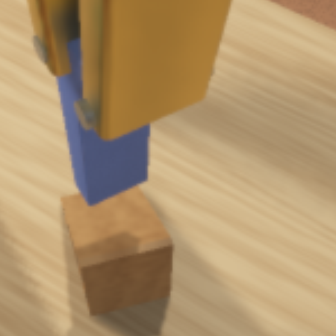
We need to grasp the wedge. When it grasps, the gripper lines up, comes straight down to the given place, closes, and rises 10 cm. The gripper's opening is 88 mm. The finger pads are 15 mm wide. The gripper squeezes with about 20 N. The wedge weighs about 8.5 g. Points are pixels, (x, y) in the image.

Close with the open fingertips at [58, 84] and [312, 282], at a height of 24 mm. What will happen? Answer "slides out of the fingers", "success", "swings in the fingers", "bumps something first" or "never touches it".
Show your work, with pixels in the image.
Way in: clear.
Between the pads: nothing. They close 6 mm to the side of it.
Answer: never touches it
